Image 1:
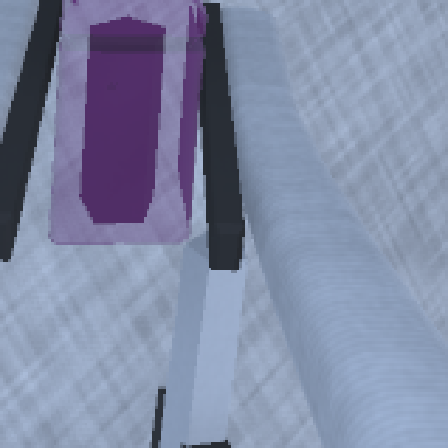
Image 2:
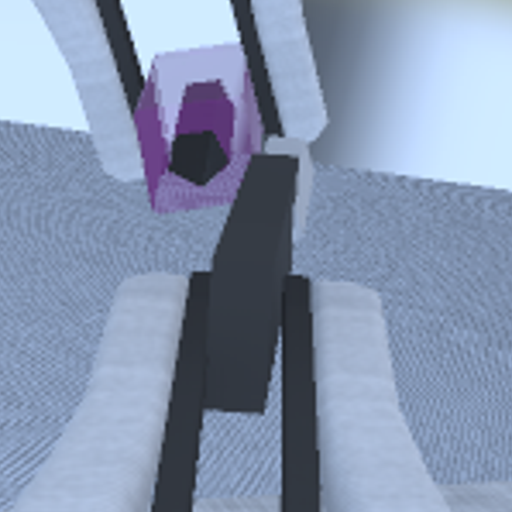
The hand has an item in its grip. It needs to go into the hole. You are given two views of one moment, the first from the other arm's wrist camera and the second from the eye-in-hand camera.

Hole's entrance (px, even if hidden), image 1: (117, 203)
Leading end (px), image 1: (218, 247)
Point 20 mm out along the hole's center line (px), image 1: (104, 383)
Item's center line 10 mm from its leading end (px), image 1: (206, 343)
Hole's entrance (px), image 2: (197, 157)
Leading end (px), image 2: (286, 160)
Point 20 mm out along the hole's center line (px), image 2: (183, 234)
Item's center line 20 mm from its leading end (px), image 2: (270, 218)
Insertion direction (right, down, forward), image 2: [-0.04, -0.26, 0.96]
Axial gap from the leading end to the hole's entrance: 5 mm
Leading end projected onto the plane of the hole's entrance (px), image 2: (285, 144)
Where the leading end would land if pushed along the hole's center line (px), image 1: (222, 203)
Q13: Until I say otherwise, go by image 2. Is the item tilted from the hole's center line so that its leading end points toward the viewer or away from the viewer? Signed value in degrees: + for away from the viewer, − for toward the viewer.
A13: +6
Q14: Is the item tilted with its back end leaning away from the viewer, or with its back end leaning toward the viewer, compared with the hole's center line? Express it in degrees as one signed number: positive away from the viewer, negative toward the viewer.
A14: -6
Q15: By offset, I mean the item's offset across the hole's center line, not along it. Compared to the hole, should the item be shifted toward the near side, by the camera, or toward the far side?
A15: Toward the far side, 2 mm.
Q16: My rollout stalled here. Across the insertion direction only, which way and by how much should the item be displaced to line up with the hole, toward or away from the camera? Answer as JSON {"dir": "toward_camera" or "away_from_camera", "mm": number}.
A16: {"dir": "away_from_camera", "mm": 2}
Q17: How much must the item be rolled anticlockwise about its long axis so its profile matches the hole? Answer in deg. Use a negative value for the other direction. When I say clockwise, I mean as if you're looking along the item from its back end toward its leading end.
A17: +12
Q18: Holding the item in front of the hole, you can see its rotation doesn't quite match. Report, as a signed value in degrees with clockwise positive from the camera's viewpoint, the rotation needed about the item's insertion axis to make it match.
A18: -12 degrees
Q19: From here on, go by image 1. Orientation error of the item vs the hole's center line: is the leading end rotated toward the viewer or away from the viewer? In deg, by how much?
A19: 8° away
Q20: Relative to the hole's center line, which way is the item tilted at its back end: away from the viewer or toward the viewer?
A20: Toward
